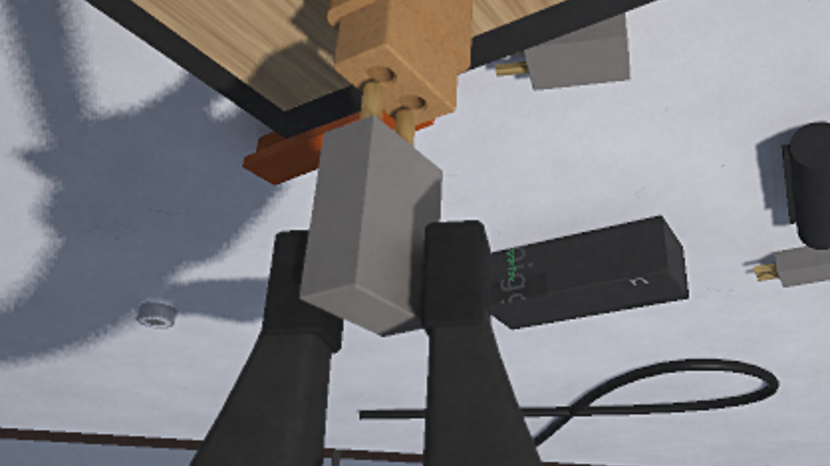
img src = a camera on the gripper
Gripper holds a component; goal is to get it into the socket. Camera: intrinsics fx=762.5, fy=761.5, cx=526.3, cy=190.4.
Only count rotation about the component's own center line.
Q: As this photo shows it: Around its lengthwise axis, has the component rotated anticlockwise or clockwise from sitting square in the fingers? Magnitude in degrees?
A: 24° anticlockwise
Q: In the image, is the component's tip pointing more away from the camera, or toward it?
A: away
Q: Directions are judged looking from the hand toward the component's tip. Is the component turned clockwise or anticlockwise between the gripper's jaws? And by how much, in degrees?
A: 24° anticlockwise
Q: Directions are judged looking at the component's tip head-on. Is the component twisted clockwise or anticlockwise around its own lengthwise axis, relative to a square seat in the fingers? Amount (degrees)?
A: 24° clockwise
